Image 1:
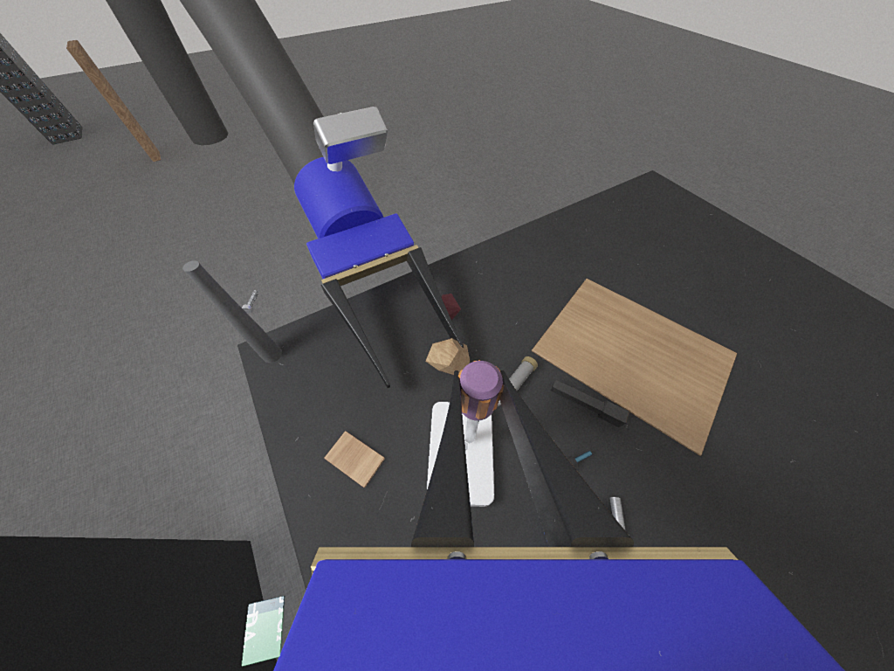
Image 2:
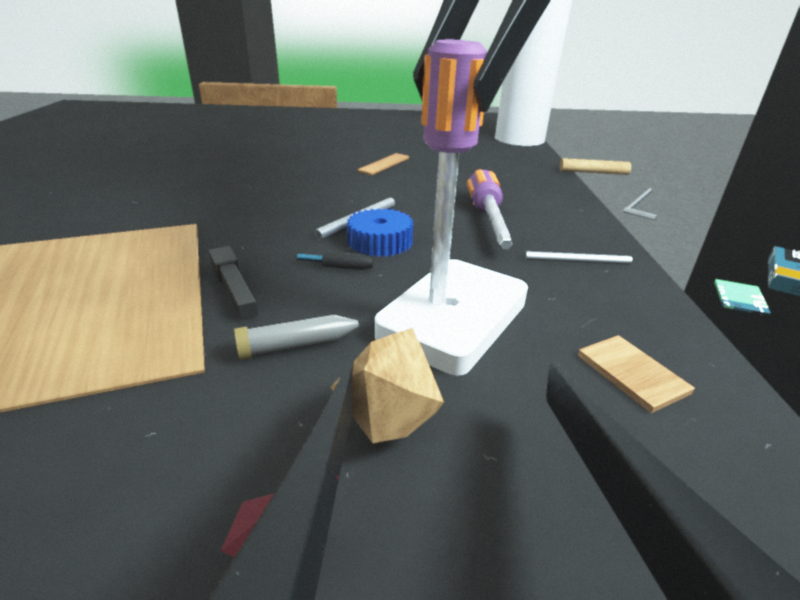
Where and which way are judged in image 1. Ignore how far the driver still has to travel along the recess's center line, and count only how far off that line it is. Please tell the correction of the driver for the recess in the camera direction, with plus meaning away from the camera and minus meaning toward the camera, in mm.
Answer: -7.1 mm

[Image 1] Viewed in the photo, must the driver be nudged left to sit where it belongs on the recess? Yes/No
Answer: Yes
